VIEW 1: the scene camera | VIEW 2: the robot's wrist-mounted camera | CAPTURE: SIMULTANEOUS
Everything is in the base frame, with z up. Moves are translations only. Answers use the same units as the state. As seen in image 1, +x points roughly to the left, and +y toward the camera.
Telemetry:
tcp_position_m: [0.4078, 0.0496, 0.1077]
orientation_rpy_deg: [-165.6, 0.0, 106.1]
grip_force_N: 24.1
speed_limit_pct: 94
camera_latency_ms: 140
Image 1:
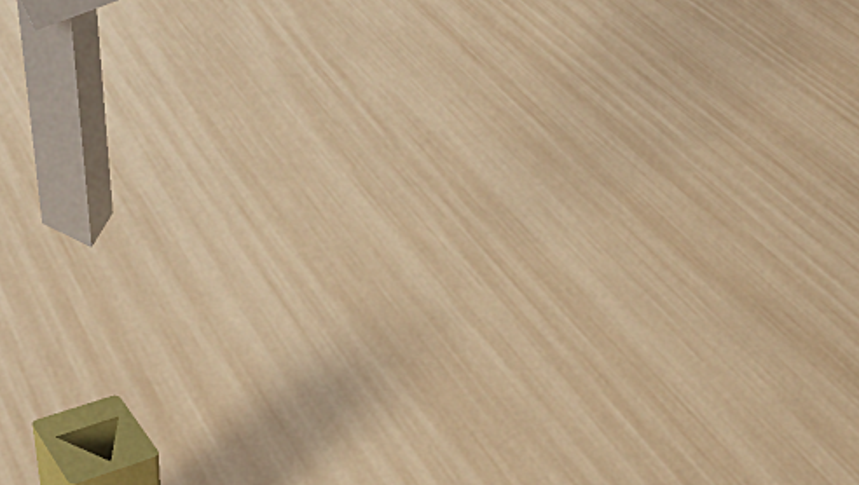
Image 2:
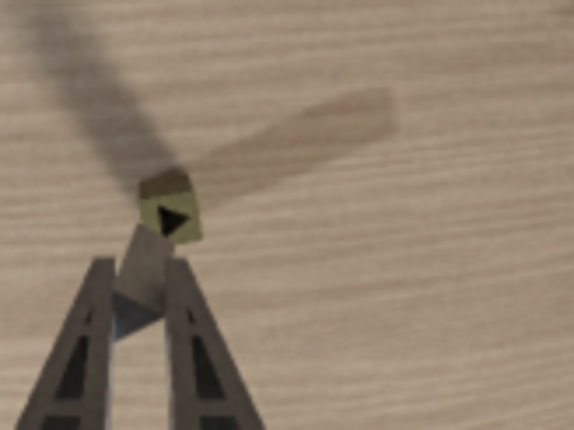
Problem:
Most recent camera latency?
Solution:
140 ms

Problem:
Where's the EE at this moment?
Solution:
[0.4078, 0.0496, 0.1077]

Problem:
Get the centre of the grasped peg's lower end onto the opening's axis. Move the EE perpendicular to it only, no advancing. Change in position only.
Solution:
[0.0003, 0.0067, 0.0000]
